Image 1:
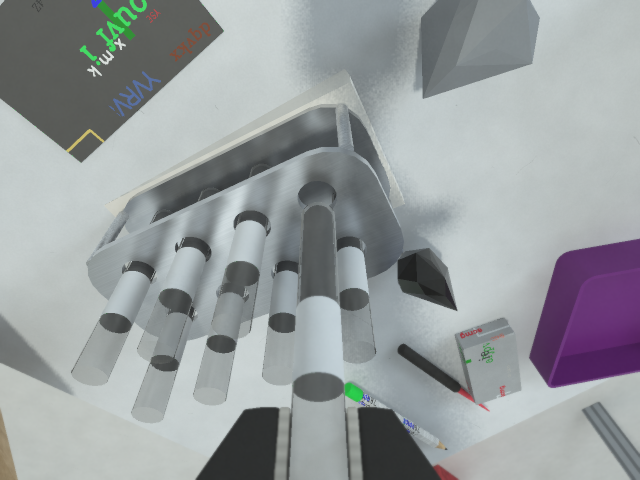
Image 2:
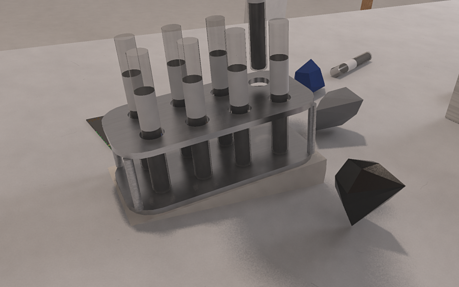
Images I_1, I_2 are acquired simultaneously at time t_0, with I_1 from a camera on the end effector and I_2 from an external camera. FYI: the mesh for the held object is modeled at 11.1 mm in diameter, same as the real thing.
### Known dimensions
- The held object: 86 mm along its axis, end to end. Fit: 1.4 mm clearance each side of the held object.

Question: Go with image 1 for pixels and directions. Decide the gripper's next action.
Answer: It's lined up and straight, so slide it straight in.
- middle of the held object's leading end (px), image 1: [318, 214]
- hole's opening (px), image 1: [317, 198]
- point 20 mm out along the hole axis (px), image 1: [317, 233]
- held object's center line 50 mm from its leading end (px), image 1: [318, 334]
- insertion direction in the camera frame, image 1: [0.00, -0.63, 0.78]
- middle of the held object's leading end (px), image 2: [258, 68]
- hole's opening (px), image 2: [258, 81]
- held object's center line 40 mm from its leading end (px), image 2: [256, 5]
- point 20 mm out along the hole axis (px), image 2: [257, 52]
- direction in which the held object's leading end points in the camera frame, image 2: [0.07, 0.85, 0.53]
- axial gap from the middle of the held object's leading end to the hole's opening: 9.6 mm
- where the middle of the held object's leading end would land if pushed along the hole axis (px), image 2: [259, 81]
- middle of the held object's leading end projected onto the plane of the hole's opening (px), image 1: [318, 198]
